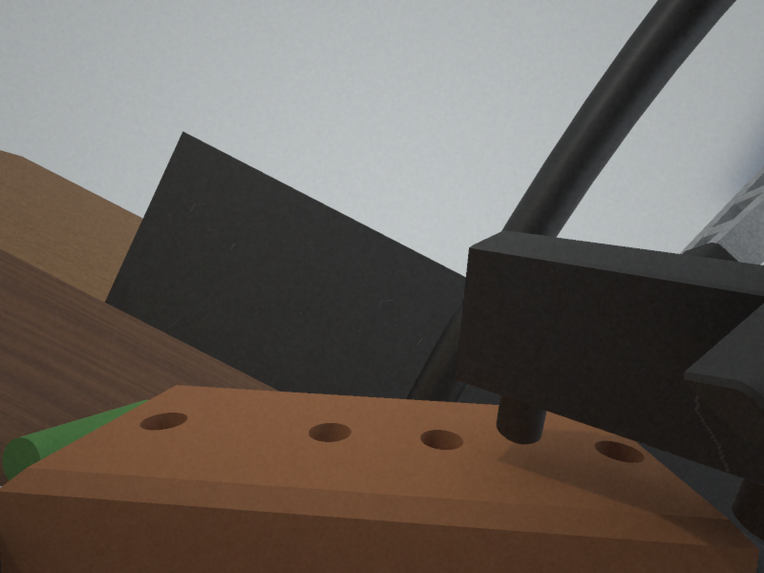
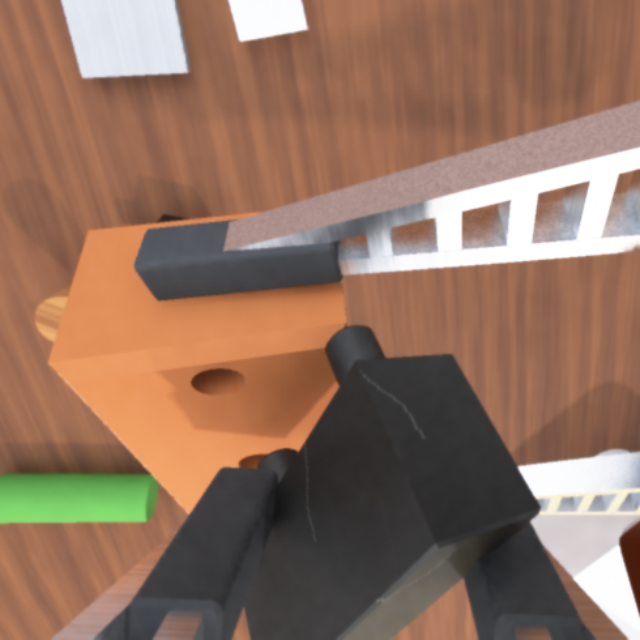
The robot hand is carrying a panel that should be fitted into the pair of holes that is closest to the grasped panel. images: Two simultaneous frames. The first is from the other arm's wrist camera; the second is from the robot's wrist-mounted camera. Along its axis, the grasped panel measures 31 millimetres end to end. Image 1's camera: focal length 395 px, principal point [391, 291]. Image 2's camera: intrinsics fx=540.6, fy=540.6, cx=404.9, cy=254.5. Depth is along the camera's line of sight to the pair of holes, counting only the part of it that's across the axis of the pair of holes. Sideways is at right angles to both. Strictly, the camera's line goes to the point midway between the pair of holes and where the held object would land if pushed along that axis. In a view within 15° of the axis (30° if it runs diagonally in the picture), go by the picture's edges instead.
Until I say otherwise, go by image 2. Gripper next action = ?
Tilt the panel's back end 14 deg left and 3 deg away from the camera, pivoting on its leading end. Roll it 29 deg counterclockwise, as seen from its back end. Move the panel 10.8 mm left and 12.0 mm away from the camera. Then guide it straight in.
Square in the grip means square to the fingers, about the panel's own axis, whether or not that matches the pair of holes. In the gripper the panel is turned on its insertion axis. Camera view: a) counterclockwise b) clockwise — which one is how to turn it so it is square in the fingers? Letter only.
a
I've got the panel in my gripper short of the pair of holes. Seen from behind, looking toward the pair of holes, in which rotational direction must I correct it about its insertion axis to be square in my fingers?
Counter-clockwise
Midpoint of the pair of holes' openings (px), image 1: [529, 445]
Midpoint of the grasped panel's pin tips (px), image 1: [625, 472]
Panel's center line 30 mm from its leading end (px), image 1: [684, 277]
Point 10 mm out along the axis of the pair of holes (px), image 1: [533, 391]
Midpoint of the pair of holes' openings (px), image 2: [241, 427]
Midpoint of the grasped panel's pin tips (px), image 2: [309, 404]
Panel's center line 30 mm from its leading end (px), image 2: [381, 610]
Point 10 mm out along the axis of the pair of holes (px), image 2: [239, 486]
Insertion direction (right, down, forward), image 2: [-0.17, -0.73, 0.66]
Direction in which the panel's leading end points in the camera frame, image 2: [-0.41, -0.68, 0.61]
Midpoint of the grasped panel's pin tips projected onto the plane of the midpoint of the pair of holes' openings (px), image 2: [308, 388]
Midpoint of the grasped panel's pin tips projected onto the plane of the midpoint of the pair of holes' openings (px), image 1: [623, 490]
